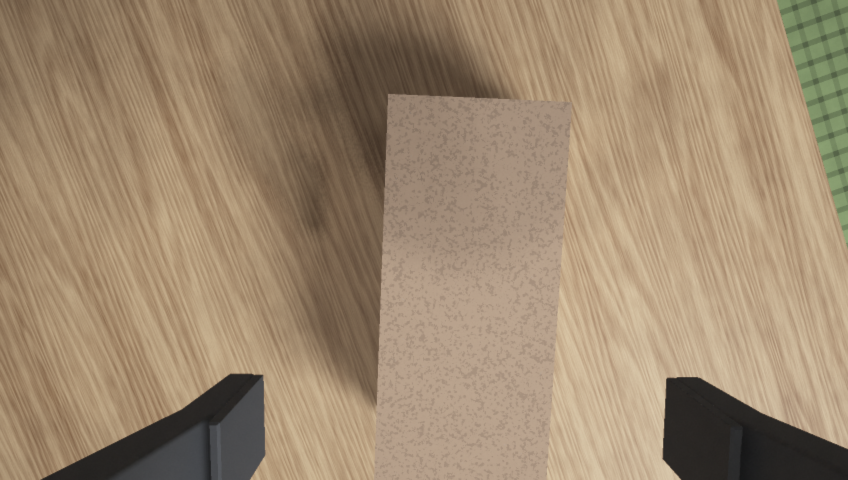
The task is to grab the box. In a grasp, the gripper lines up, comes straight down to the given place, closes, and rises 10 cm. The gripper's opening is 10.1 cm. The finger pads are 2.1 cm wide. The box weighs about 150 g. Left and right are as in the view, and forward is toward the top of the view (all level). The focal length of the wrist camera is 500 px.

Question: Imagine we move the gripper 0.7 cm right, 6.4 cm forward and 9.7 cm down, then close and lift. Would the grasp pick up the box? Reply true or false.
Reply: true

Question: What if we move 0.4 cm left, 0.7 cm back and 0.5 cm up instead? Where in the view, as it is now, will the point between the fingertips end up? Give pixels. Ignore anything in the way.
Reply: [449, 450]

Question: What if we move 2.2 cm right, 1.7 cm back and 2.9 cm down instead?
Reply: [525, 428]

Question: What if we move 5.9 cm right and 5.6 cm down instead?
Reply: [613, 349]

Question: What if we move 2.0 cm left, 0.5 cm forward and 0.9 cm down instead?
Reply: [387, 384]

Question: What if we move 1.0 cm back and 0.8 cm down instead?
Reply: [461, 438]

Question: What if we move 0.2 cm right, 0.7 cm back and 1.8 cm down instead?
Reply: [465, 412]

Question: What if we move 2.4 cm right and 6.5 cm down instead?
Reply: [514, 342]
